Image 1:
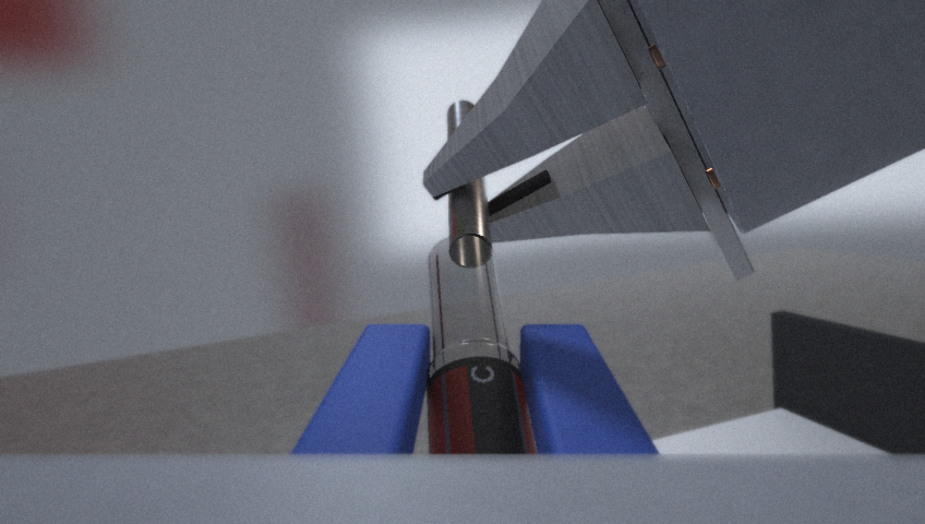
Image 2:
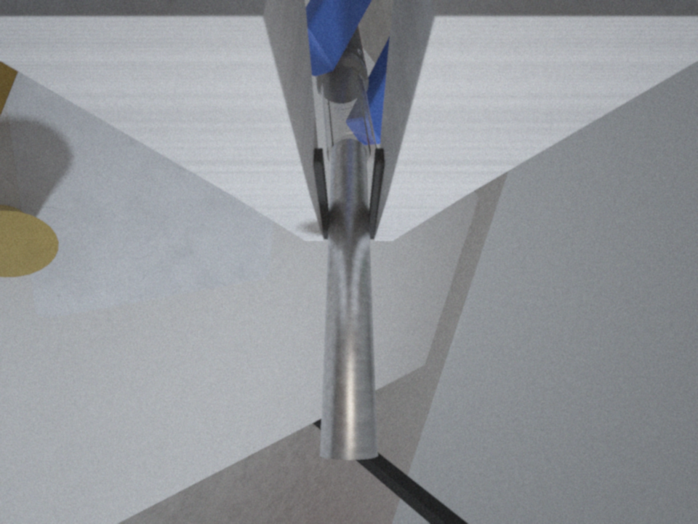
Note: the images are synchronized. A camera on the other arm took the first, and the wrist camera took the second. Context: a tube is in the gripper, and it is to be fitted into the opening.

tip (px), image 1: (470, 251)
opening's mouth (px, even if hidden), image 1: (460, 258)
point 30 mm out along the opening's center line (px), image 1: (452, 184)
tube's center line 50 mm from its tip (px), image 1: (464, 150)
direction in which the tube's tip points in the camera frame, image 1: [0.04, 0.62, -0.78]
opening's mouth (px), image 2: (351, 153)
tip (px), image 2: (349, 153)
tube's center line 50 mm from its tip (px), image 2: (349, 320)
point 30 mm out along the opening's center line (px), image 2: (363, 238)
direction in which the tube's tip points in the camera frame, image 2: [0.00, -0.90, 0.44]
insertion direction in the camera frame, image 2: [-0.09, -0.89, 0.44]
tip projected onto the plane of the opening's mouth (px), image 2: (348, 148)
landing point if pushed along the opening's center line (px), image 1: (471, 257)

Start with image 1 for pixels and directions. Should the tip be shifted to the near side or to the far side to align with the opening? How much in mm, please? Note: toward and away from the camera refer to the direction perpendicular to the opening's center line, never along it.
far side, 0.1 mm

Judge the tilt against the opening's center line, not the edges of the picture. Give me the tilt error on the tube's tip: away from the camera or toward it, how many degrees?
Toward the camera, 5°

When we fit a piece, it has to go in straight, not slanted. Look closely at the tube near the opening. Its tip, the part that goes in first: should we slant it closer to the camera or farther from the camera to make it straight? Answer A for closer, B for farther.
B
